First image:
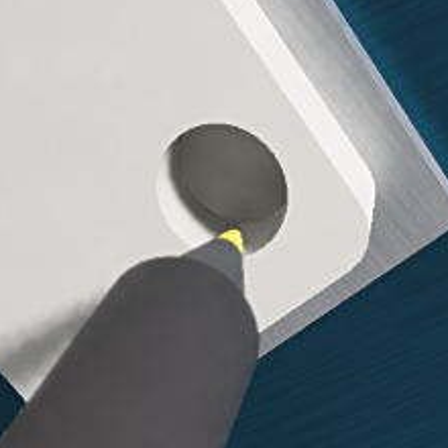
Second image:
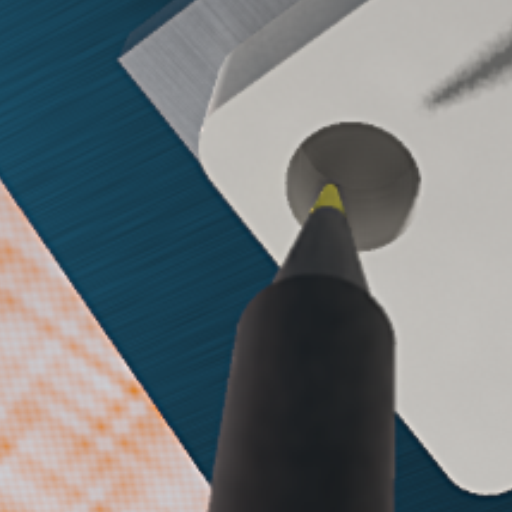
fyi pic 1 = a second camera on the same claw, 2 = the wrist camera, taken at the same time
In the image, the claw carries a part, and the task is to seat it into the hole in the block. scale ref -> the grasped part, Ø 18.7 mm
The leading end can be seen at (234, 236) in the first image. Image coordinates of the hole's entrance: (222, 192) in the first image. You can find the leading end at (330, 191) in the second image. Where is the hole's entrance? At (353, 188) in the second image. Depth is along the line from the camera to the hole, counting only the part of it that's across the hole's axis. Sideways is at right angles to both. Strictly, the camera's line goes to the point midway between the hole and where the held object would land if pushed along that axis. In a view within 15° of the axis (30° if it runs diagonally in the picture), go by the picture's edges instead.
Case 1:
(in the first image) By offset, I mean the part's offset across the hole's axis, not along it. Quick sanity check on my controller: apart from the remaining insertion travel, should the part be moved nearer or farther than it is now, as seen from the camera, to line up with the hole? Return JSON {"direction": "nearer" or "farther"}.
{"direction": "nearer"}
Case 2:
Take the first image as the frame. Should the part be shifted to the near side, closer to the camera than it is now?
Yes
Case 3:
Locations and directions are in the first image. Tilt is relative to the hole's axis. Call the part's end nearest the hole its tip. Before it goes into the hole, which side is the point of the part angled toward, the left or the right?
It's angled toward the right.
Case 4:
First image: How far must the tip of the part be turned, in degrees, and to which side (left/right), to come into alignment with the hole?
2 degrees, left
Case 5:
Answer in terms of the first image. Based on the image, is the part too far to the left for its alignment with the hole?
No
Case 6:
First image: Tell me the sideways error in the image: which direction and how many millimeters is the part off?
Right, 4.1 mm
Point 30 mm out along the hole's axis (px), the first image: (191, 253)
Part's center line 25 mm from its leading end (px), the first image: (203, 292)
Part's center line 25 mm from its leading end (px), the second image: (322, 281)
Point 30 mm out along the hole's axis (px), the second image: (339, 293)
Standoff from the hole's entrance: 9.0 mm
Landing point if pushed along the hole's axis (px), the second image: (334, 162)
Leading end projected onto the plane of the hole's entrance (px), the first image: (241, 219)
